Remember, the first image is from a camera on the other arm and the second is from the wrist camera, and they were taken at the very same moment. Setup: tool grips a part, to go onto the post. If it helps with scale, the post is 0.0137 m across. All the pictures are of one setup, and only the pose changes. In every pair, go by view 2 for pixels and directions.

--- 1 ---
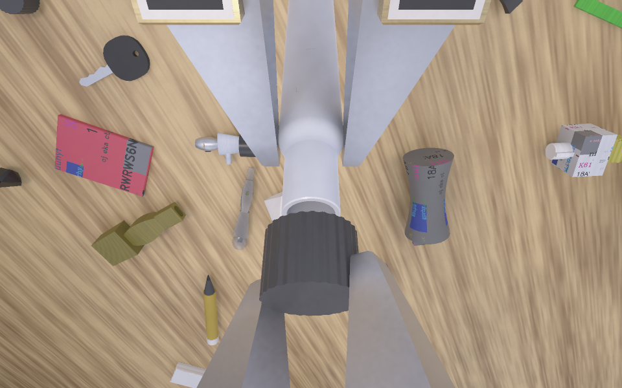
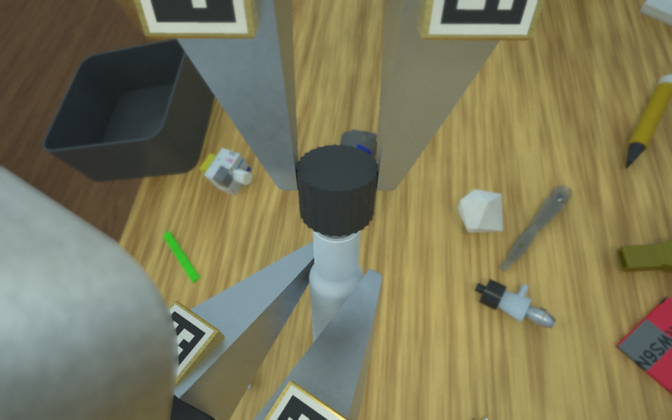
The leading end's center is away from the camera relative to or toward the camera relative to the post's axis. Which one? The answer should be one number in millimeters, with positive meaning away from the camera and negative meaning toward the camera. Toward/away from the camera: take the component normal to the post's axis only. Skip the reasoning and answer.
0
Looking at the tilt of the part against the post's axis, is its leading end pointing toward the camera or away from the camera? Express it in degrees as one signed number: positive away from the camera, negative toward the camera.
0

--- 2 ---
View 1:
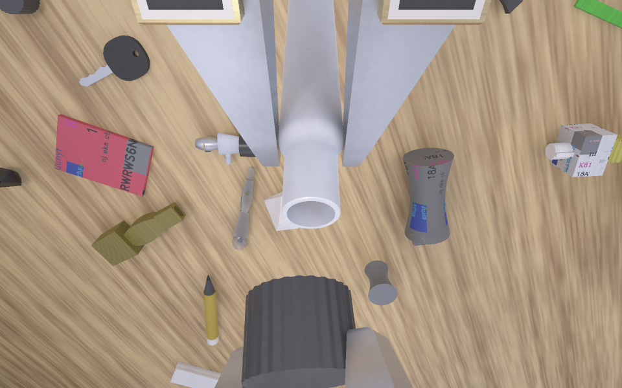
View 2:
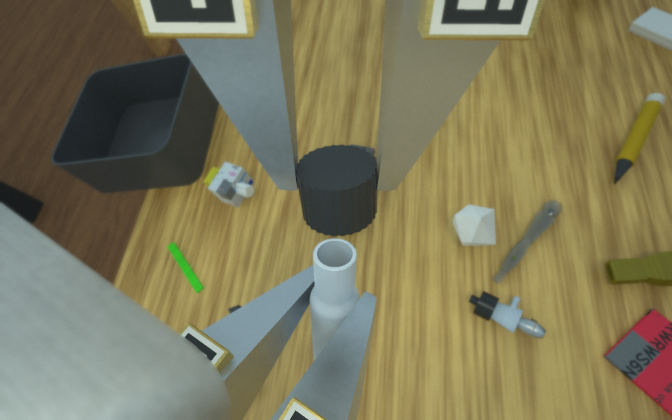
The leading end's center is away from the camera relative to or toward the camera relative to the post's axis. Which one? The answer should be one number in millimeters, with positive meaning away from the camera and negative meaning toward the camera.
-2
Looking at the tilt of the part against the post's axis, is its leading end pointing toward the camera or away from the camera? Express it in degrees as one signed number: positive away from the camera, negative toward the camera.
0

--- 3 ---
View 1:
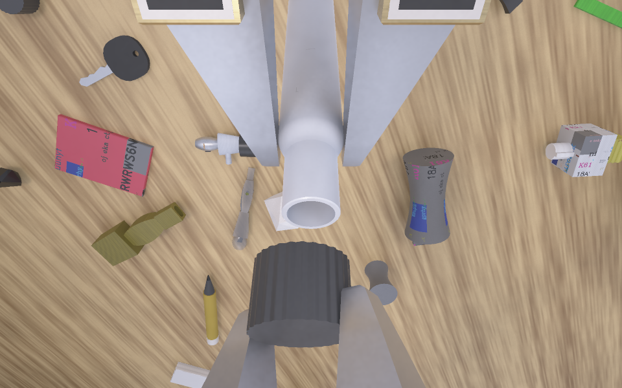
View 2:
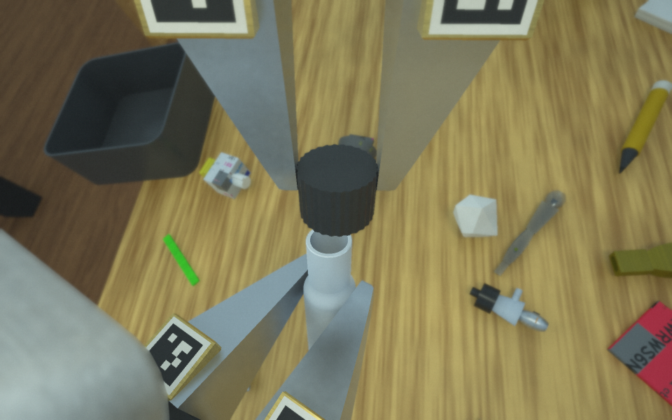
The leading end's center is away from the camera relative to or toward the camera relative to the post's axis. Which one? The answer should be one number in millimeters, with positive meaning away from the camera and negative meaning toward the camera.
0
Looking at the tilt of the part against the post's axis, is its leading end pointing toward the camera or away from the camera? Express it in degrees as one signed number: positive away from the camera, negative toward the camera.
1

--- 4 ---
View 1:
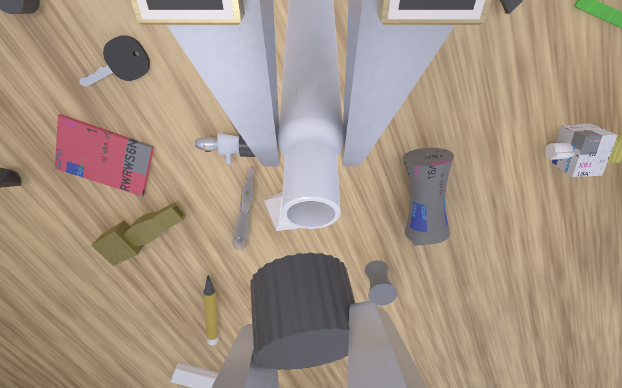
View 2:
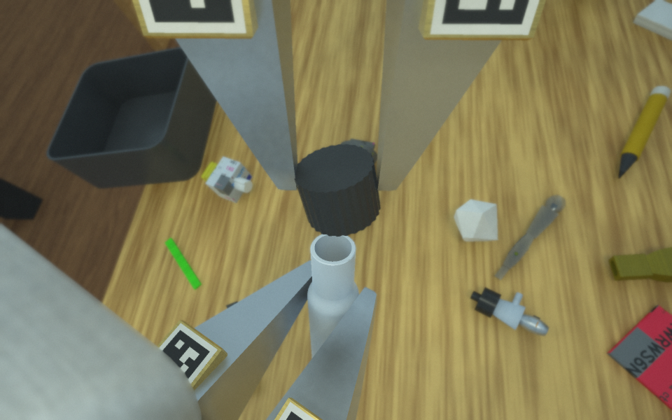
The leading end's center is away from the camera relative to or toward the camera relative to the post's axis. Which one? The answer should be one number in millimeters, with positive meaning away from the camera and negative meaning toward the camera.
0
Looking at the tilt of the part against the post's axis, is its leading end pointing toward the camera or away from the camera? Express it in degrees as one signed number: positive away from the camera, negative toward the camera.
0

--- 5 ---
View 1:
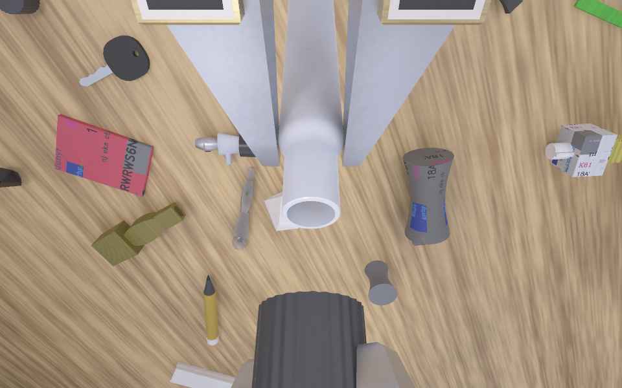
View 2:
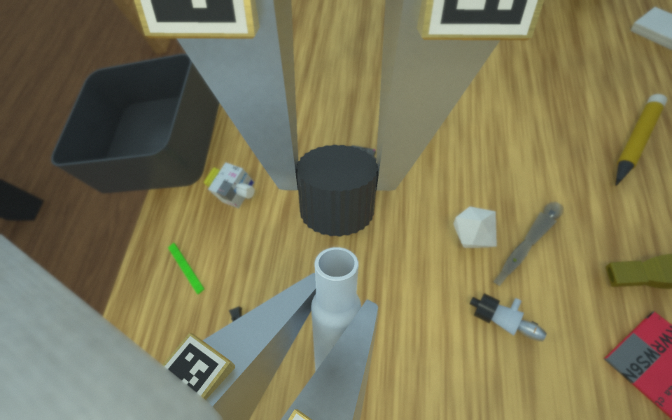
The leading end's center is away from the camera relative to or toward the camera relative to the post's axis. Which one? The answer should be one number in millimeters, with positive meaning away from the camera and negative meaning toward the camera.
0
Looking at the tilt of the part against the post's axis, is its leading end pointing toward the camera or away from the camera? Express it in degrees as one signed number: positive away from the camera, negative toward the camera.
0

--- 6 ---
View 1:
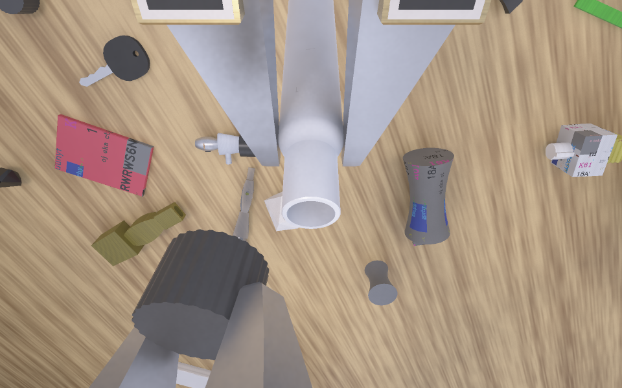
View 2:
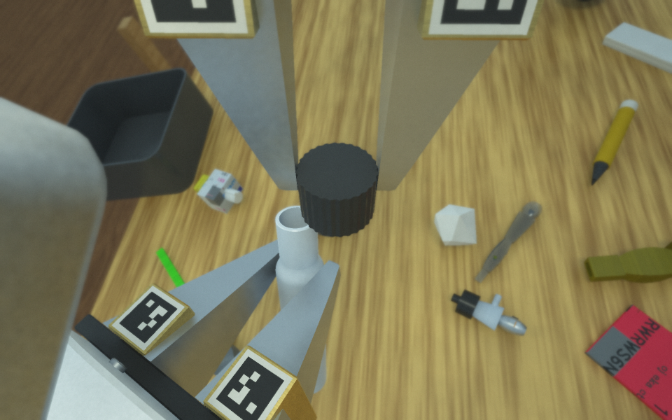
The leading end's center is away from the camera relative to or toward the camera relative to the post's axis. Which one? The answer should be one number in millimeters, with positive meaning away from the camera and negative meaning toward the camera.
-14
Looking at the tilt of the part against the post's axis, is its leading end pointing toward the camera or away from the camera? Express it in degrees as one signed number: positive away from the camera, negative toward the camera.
14
